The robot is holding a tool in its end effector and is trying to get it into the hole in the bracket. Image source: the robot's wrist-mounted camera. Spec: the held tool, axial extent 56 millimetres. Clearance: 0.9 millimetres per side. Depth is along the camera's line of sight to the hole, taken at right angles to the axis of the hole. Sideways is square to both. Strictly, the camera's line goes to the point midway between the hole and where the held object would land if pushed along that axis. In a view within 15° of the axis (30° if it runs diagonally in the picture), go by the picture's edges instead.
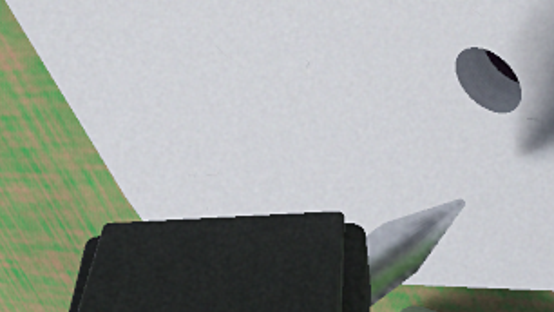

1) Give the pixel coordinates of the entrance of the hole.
x=488, y=80

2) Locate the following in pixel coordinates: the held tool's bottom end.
x=462, y=201

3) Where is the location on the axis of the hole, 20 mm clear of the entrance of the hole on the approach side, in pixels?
x=351, y=223

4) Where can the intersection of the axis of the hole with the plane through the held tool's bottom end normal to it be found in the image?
x=457, y=112

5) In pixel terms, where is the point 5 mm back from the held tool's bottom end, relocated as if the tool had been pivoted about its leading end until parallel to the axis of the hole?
x=431, y=237

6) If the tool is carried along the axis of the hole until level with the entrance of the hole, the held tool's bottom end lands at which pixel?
x=491, y=169

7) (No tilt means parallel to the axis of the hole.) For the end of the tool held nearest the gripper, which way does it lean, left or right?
left

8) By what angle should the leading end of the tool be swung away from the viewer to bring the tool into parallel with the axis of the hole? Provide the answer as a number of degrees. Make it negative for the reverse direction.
+7

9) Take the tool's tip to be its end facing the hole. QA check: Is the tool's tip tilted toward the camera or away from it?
The tip is tilted 7° toward the camera.

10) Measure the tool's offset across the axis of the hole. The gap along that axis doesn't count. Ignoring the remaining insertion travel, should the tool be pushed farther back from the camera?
No.

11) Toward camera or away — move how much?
9.1 mm toward the camera.
